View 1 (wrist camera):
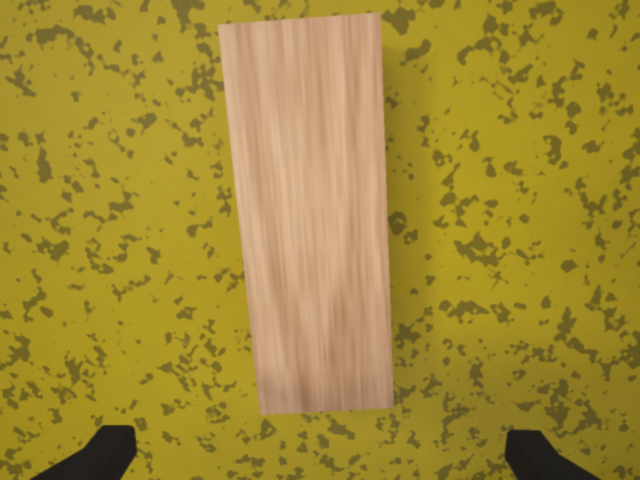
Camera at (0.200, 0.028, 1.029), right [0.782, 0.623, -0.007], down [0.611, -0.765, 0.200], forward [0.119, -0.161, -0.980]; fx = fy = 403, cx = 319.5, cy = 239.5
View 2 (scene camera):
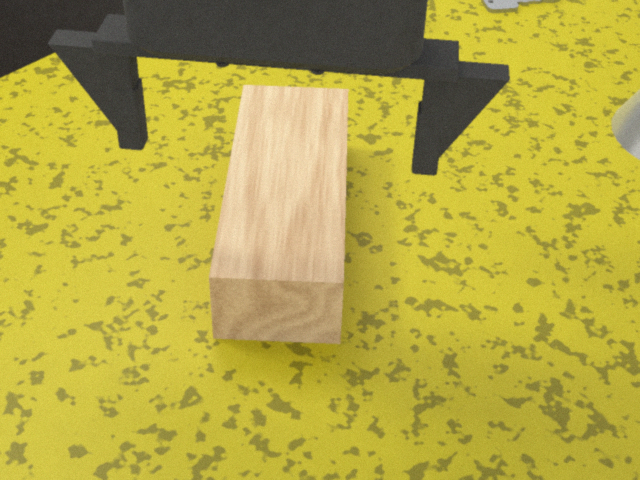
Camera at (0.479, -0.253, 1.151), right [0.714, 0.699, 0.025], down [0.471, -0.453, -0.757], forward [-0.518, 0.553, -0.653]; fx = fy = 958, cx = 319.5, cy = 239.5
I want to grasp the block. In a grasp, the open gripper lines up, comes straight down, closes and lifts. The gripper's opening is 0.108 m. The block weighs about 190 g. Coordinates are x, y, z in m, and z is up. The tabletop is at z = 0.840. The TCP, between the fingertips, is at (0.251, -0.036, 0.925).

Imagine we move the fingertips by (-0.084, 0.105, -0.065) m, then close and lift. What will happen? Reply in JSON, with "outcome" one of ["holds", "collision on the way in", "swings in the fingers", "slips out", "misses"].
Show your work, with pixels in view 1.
Open fingertips: (180, 18) and (461, 19)
Their height above the table: 0.020 m
Way in: clear.
The fingers overlap it by 0.017 m from their tips.
They meet a corner or a slope.
That's too steep for friction to hold.
Answer: {"outcome": "slips out"}

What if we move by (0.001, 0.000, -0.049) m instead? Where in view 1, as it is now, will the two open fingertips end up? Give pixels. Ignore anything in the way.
(193, 360) and (454, 363)

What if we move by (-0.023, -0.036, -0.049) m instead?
(95, 388) and (352, 391)

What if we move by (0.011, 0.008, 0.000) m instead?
(182, 441) and (550, 446)
